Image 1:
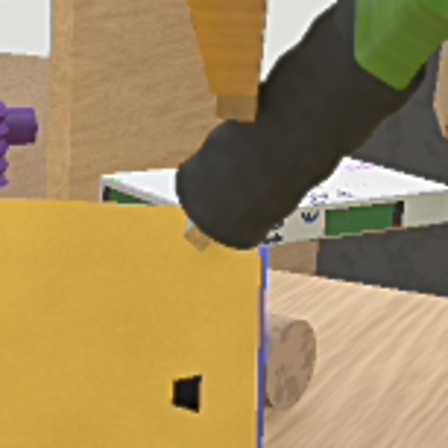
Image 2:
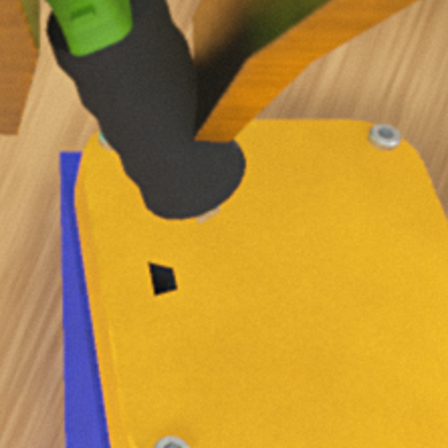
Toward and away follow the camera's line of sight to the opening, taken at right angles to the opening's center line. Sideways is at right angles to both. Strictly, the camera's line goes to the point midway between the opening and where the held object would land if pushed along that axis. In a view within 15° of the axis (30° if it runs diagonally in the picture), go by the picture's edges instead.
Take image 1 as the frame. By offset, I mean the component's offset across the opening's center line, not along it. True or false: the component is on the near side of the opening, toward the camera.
False
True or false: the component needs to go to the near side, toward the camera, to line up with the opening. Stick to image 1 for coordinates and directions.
True
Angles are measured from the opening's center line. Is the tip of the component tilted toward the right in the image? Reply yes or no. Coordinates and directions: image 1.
no
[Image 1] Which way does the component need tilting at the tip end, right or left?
Right
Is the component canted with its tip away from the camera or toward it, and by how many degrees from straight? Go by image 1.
Tip away from the camera, 2°
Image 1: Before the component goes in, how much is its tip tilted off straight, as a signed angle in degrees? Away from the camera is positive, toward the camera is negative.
+2°
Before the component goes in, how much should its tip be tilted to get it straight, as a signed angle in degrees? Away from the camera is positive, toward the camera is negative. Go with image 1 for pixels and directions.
-2°
